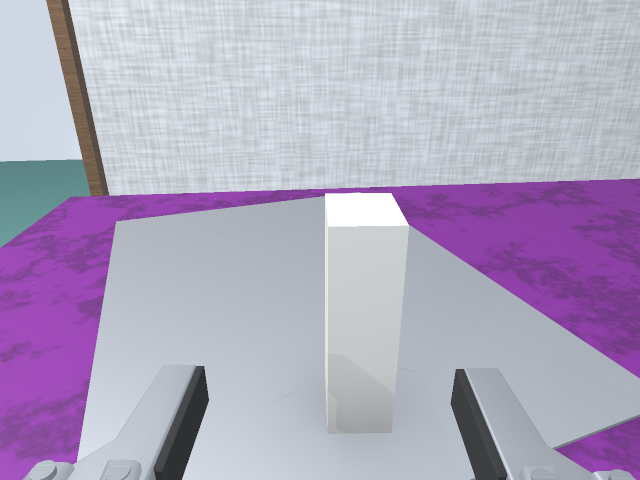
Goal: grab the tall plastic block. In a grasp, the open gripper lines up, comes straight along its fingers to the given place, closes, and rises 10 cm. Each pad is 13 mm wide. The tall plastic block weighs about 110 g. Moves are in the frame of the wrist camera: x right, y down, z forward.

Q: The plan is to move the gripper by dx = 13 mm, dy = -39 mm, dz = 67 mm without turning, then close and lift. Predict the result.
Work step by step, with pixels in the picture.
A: Open fingertips: [277, 242] and [435, 243]
Their height above the table: 86 mm
Way in: clear.
The fingers overlap it by 24 mm from their tips.
Width at the pads: 29 mm
Once gripped, the pads press on it head-on.
Weight: about 110 g
Center of mass: [358, 315]
The pads can hold that.
Answer: It's held firmly, and lifts cleanly.

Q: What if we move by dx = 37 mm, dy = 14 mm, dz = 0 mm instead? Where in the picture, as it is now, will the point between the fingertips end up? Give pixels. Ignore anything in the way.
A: [460, 436]

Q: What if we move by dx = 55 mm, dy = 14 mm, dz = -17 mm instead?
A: [559, 467]

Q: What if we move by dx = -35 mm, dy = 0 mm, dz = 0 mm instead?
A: [202, 384]

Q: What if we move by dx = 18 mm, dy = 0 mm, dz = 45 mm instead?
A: [374, 345]

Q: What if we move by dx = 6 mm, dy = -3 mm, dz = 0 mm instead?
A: [352, 373]

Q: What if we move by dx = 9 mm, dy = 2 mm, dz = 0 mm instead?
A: [362, 390]
